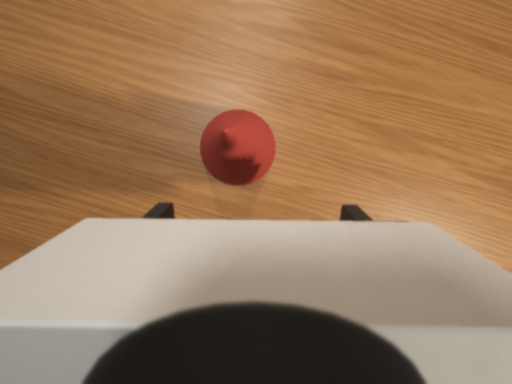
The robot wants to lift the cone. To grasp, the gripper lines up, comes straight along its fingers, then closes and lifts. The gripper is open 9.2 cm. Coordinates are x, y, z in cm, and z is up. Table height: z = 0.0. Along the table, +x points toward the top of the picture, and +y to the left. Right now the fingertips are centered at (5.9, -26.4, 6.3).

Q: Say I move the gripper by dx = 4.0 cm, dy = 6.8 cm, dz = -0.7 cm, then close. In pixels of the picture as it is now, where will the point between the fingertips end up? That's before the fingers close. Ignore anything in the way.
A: (140, 148)

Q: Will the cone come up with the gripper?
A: No

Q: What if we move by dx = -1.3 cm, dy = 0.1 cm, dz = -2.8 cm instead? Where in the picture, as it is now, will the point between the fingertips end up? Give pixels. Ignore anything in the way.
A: (256, 231)

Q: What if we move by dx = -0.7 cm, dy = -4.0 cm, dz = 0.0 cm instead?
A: (327, 231)
